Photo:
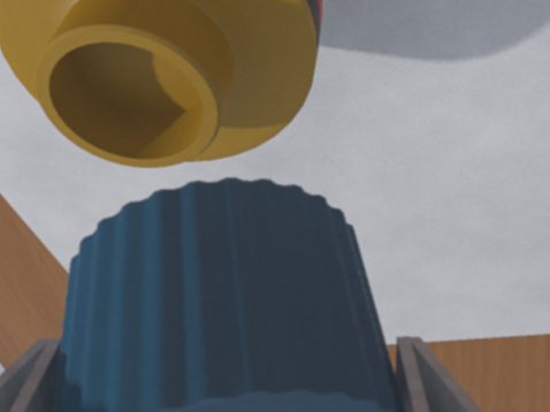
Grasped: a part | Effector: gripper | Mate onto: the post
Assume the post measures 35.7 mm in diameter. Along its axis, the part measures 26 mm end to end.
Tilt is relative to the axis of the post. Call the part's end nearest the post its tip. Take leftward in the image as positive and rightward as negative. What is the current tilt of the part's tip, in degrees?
15°

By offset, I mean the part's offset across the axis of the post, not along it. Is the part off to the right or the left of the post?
It's off to the right.

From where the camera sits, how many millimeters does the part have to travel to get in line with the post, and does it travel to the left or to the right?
22.6 mm, to the left
